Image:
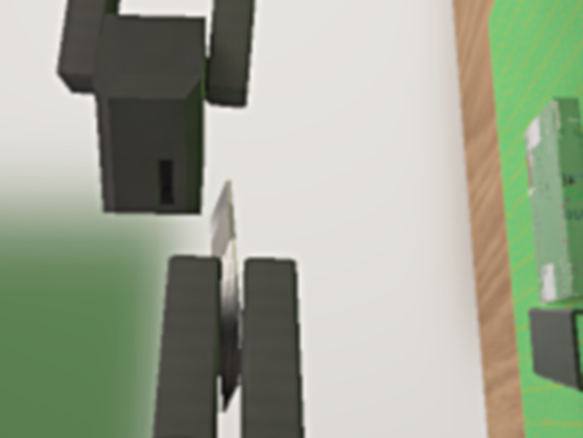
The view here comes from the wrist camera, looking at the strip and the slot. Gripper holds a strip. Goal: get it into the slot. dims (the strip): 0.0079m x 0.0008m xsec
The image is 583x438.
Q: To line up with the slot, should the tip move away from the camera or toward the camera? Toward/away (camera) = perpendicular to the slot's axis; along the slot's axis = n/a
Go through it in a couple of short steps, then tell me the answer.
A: Tip at (220, 200), slot at (166, 184)
Gap along the axis ≈ 5.4 mm
Pushed straight in, it lands at (221, 171)
Its miss has a component of 16.2 px toward the camera
Scale that way ≈ 5.06 px/mm
Offset = 16.2 / 5.06 = 3.2 mm
Answer: Away

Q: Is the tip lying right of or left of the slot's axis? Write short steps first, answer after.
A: Tip at (220, 200), slot at (166, 184)
Gap along the axis ≈ 5.4 mm
Pushed straight in, it lands at (221, 171)
Its miss has a component of 53.9 px right
Scale that way ≈ 6.98 px/mm
Offset = 53.9 / 6.98 = 7.7 mm
Answer: Right

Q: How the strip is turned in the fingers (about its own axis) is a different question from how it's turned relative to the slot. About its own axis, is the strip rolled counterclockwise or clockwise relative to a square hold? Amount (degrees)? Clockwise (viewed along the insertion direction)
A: 16 deg clockwise

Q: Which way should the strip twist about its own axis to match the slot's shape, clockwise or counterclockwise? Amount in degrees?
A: 16 deg counterclockwise

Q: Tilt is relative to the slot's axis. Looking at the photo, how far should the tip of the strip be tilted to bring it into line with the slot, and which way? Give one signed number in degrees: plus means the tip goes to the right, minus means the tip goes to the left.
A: 5°

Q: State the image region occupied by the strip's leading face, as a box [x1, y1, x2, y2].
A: [209, 179, 231, 220]

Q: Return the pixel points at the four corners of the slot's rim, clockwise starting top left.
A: (159, 160), (172, 161), (173, 206), (160, 206)

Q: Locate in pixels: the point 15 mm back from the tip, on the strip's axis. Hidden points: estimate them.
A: (226, 290)

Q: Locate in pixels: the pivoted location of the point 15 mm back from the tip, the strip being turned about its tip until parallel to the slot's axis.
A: (217, 290)

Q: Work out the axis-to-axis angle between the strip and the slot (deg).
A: 5
